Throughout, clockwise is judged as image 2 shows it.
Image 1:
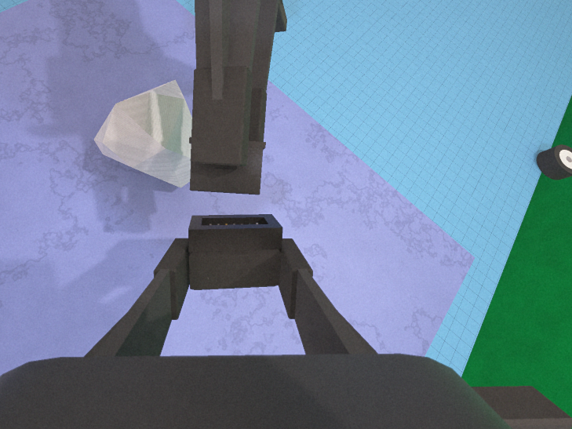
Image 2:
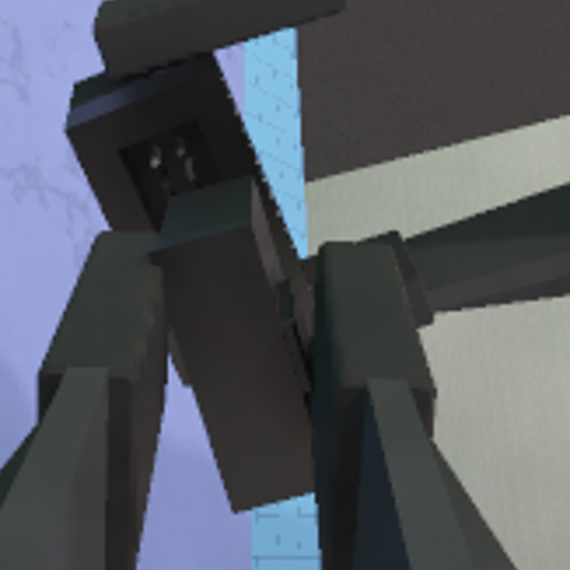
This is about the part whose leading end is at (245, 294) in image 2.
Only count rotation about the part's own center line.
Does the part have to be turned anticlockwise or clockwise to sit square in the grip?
Clockwise
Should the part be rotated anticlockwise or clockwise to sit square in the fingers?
Clockwise
